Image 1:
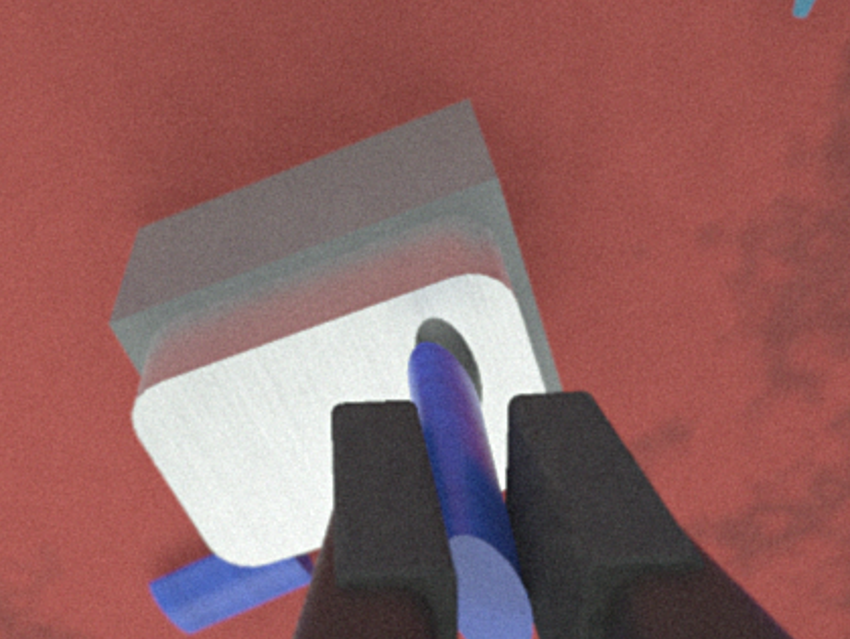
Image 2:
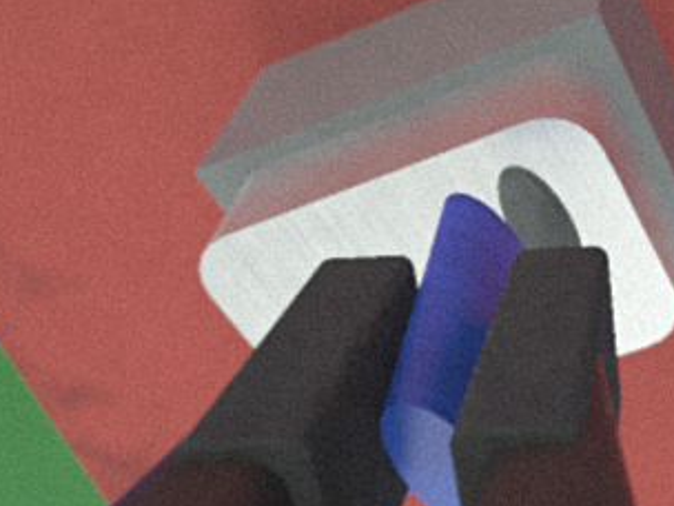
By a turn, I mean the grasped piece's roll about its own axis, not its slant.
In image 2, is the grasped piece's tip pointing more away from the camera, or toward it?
away

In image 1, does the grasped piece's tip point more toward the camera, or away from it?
away

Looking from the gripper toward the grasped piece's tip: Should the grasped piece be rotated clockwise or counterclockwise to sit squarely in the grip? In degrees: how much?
21° clockwise

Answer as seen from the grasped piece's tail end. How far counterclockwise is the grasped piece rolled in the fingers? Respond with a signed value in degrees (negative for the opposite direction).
21
